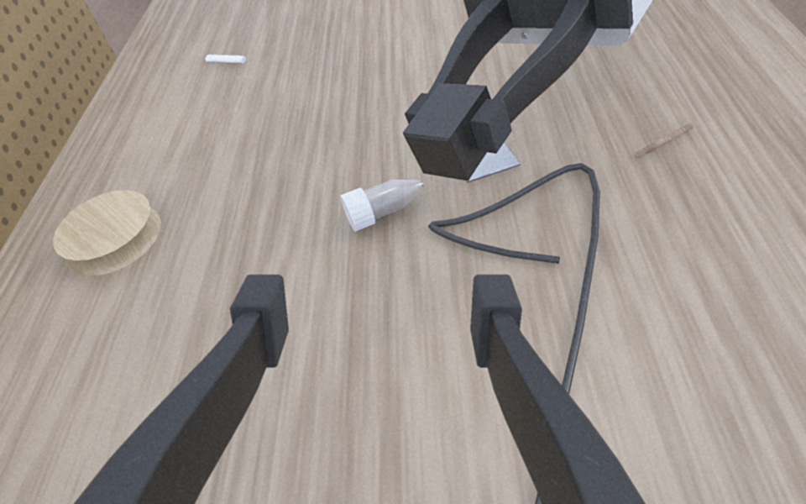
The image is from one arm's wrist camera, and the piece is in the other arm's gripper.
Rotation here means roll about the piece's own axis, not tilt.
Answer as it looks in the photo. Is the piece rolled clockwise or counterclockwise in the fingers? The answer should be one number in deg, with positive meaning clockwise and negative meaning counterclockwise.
-2
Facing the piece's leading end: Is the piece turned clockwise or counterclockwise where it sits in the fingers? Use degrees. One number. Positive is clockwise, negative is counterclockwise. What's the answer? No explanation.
-2
